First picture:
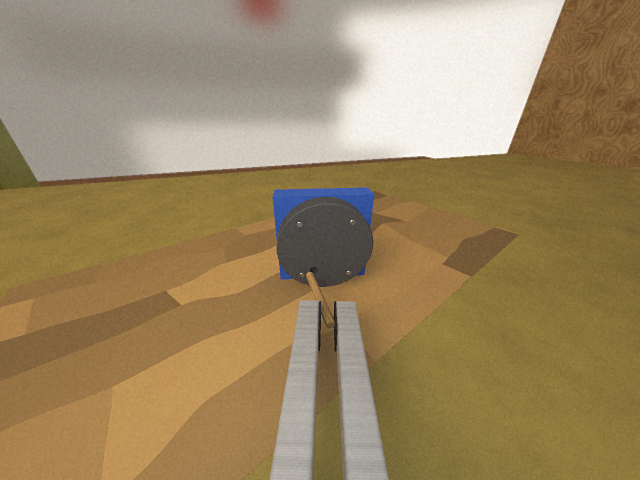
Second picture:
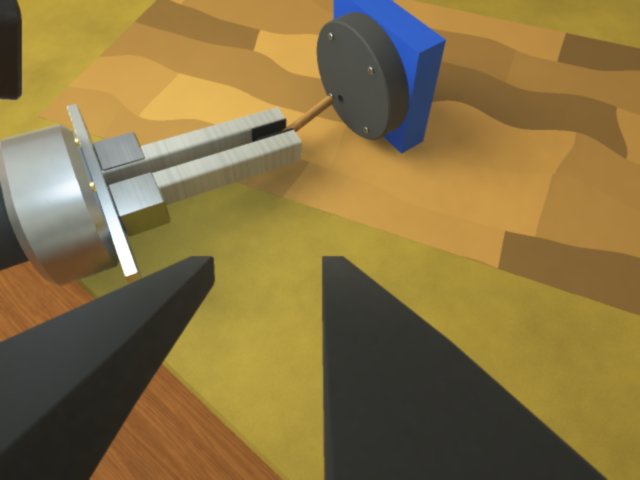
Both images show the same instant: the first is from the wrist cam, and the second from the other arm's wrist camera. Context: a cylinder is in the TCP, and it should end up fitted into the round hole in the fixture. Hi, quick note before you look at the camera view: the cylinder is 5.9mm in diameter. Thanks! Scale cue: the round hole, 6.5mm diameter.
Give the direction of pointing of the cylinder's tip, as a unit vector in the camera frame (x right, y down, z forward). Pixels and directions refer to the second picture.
[0.69, -0.63, 0.36]
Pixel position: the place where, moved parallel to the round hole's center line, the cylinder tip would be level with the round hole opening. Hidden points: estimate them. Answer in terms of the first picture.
[309, 270]
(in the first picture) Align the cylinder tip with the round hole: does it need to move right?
Yes
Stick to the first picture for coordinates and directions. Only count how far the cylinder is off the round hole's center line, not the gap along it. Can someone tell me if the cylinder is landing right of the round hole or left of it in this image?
It's landing left of it.
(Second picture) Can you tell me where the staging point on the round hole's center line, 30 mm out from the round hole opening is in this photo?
[302, 119]
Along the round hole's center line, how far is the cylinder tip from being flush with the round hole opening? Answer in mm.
6.0 mm
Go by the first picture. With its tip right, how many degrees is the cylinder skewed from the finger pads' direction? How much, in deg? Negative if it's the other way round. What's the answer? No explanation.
-19
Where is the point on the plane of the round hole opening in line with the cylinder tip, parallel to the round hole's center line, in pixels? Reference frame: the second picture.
[337, 96]
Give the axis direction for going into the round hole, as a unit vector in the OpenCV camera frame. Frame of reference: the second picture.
[0.82, -0.49, 0.28]
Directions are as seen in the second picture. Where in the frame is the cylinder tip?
[330, 99]
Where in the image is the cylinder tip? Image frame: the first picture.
[309, 274]
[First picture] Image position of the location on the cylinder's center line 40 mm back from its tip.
[326, 313]
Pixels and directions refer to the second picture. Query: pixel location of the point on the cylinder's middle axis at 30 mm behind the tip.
[297, 124]
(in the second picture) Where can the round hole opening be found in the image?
[341, 99]
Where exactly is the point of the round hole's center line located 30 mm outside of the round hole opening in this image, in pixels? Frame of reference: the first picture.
[317, 296]
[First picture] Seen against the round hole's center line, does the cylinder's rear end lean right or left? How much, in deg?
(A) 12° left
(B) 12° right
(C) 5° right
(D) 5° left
B
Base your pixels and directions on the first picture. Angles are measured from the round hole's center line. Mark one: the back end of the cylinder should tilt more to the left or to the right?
left
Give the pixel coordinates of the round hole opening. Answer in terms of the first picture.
[314, 270]
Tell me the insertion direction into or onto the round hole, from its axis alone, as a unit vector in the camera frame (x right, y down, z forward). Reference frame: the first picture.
[-0.09, -0.48, 0.87]
